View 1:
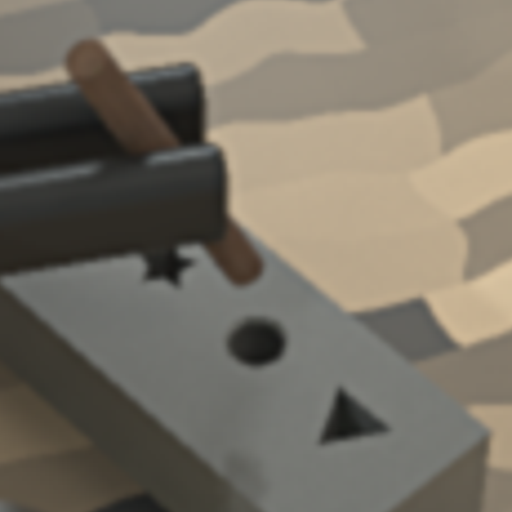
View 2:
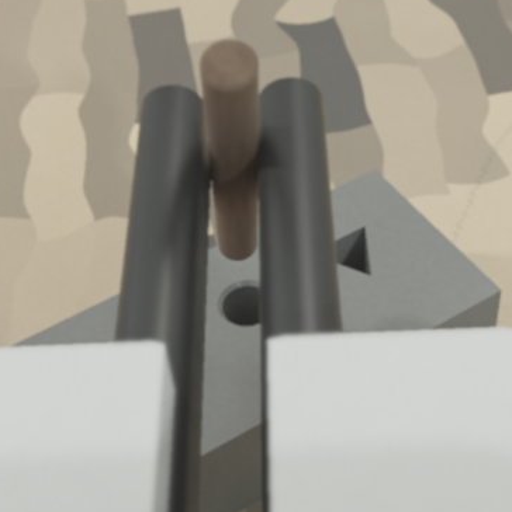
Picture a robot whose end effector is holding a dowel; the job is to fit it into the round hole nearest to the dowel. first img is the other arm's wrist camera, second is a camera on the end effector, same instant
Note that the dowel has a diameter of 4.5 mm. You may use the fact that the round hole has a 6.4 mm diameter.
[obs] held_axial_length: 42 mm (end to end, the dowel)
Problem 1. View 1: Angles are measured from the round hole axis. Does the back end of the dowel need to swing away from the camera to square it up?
Yes
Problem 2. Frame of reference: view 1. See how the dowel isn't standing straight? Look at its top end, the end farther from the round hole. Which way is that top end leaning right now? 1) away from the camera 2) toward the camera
2
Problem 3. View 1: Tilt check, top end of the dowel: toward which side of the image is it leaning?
Left
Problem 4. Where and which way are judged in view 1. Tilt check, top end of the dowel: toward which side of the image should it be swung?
Right
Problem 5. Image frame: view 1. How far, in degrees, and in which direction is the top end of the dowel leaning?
22° to the left
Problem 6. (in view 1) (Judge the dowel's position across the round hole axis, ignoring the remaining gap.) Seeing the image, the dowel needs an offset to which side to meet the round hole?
The right
